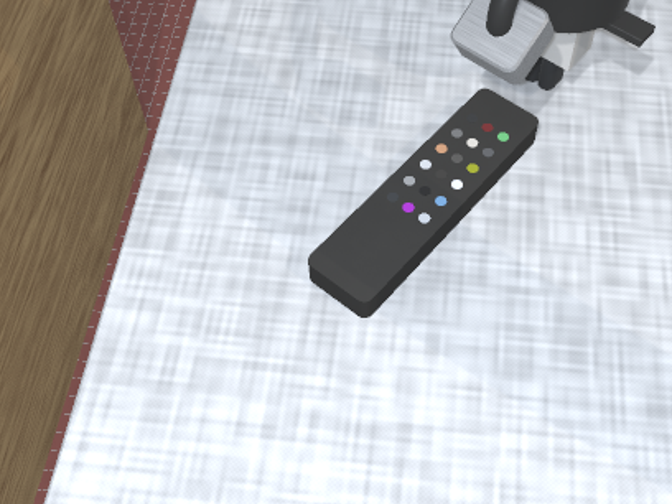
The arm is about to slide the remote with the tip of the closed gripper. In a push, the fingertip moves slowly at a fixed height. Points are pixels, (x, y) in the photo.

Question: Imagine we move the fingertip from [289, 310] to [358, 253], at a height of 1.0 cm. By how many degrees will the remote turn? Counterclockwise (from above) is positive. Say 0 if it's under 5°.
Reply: 0
